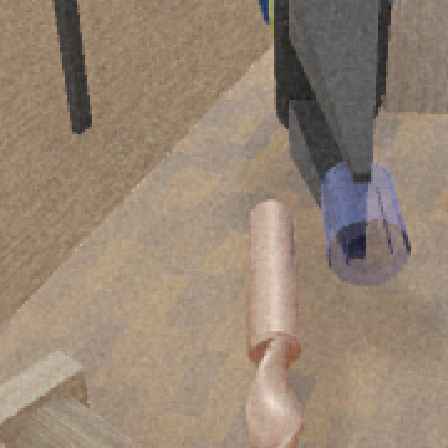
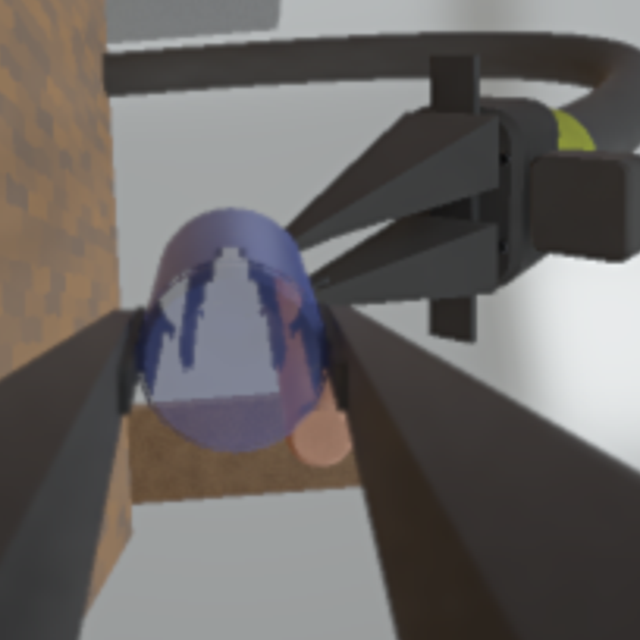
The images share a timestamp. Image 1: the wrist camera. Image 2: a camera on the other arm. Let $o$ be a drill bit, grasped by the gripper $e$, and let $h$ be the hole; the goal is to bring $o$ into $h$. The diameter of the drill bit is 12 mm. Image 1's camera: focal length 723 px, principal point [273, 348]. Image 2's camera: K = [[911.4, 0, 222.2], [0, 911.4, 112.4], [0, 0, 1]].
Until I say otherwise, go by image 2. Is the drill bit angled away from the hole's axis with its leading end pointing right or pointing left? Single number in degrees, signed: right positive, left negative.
0

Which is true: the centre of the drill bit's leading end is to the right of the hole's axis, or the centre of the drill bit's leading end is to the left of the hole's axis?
Right

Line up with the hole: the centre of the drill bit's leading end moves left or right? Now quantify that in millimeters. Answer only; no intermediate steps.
Left, 11.2 mm

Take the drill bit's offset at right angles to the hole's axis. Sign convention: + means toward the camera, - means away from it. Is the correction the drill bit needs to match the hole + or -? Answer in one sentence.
The correction is +.

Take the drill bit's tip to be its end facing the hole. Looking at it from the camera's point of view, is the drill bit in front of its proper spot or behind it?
behind

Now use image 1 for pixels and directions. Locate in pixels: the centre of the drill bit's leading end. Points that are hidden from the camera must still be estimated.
[271, 217]

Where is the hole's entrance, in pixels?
[368, 254]

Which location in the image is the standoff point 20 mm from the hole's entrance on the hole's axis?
[376, 295]

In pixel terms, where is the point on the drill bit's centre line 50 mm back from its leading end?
[273, 335]

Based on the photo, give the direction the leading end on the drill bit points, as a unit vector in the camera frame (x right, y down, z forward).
[-0.02, -0.67, 0.74]

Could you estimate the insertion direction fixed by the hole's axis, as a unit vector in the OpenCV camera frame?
[-0.02, -0.67, 0.74]

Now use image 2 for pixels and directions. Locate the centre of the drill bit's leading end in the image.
[320, 436]

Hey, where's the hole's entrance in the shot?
[231, 279]

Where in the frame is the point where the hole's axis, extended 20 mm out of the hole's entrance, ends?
[230, 249]

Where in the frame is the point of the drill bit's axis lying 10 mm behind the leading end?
[315, 411]

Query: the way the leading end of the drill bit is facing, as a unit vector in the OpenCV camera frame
[0.00, 0.11, -0.99]

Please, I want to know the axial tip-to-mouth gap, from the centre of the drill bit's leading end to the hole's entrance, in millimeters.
2.4 mm

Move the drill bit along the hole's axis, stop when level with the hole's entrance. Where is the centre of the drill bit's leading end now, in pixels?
[322, 443]

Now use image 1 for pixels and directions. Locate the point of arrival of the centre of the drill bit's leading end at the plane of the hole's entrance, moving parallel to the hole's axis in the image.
[270, 212]

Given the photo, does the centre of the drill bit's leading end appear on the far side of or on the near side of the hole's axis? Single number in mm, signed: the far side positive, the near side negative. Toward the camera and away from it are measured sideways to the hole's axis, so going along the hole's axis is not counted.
-18.4
